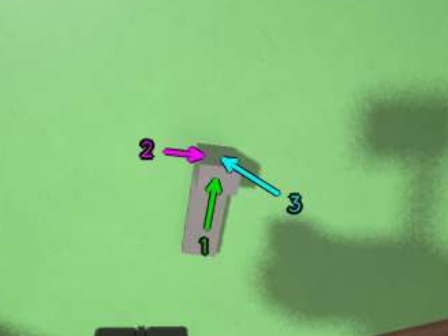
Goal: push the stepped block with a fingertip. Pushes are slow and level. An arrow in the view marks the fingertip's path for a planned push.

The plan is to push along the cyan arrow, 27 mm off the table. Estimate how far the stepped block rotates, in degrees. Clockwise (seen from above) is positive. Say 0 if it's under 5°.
-33
